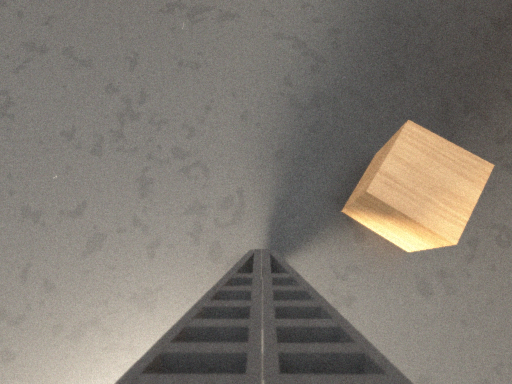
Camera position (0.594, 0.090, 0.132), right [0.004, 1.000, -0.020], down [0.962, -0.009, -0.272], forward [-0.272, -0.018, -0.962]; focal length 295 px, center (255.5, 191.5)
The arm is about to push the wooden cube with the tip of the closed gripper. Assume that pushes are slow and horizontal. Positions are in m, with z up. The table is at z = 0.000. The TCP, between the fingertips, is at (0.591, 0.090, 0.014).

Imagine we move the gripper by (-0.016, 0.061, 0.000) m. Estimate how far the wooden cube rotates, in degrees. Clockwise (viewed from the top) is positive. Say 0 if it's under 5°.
-30

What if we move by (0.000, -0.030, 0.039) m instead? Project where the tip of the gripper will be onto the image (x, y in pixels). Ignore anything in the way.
(147, 265)

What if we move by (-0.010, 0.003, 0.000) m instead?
(269, 242)

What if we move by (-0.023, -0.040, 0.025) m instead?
(139, 195)
